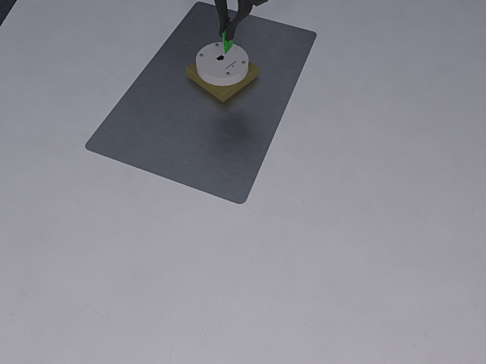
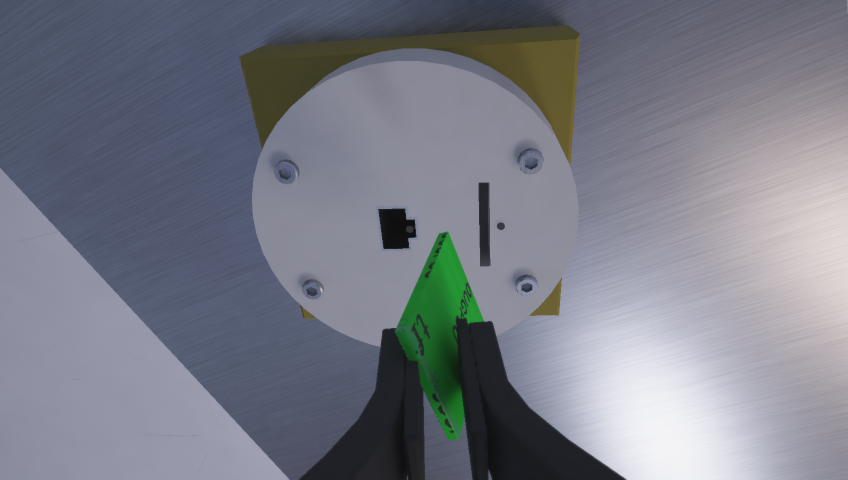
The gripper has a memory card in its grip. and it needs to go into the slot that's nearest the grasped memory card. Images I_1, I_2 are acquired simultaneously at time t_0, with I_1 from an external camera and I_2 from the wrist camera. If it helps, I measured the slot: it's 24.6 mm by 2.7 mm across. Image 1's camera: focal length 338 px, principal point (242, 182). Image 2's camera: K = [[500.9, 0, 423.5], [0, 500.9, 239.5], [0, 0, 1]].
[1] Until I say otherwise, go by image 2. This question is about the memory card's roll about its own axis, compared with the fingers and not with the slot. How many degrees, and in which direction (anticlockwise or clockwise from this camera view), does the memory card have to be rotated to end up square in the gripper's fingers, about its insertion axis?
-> 17.5°, clockwise

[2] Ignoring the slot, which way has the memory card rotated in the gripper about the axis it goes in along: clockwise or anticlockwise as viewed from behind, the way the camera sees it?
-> anticlockwise

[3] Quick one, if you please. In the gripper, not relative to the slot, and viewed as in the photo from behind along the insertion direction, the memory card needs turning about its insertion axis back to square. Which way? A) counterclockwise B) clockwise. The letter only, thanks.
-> B

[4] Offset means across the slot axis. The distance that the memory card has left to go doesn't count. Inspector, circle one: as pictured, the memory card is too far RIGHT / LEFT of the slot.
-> Left

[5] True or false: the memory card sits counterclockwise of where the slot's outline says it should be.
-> True.

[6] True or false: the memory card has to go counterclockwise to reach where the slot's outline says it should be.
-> False.

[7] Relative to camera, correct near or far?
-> Far

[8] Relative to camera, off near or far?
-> Near

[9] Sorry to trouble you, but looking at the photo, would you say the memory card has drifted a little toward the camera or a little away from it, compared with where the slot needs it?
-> toward

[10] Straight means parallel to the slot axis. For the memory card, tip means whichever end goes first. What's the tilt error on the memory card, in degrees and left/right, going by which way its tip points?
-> 9.7° right

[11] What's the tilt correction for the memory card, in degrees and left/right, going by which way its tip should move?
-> 9.7° left

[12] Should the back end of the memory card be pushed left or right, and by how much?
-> Right, 9.7°
